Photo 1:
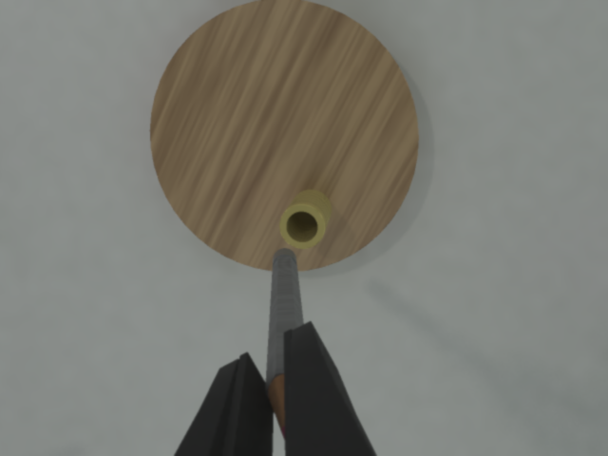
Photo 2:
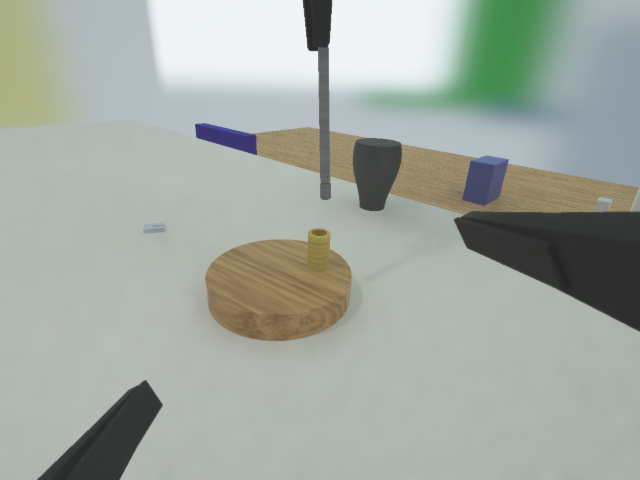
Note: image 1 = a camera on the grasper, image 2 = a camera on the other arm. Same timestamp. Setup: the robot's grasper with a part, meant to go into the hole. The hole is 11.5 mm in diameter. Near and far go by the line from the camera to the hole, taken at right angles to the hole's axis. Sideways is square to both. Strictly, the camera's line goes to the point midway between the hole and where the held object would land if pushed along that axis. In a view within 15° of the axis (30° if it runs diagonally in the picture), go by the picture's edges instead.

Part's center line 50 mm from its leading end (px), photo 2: [324, 124]
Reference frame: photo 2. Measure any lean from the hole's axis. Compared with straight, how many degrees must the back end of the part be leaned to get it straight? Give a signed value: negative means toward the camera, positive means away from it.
-10.1°
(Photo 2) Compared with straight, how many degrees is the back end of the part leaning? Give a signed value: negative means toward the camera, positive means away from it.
+10.1°
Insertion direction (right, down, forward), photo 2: [-0.04, 0.91, 0.42]
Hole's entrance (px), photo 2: [319, 232]
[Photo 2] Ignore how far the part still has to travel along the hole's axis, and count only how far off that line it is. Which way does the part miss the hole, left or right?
right
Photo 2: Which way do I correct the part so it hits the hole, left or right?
left
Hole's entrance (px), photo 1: [301, 226]
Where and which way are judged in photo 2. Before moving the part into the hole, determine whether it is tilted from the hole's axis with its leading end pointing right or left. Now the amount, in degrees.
Right, 3.4°
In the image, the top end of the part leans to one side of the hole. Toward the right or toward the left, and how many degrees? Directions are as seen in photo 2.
Toward the left, 3.4°
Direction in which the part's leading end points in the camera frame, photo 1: [-0.04, -0.16, 0.99]
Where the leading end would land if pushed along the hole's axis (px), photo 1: [296, 236]
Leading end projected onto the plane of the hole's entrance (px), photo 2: [323, 234]
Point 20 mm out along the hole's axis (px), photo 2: [320, 207]
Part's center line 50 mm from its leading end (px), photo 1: [285, 303]
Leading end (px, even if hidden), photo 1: [284, 258]
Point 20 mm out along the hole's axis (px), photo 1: [294, 241]
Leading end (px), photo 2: [325, 199]
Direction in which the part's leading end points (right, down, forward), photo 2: [0.02, 0.97, 0.25]
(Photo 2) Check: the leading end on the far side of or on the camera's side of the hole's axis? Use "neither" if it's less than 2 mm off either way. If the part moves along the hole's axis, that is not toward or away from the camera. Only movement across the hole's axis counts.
Camera's side
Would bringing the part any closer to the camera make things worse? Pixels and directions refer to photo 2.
Yes
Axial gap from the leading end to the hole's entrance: 27.0 mm
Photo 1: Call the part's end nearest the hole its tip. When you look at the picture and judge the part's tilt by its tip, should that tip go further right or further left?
The tip should go further right.
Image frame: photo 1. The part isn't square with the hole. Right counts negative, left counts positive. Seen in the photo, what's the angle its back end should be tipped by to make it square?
6.1°
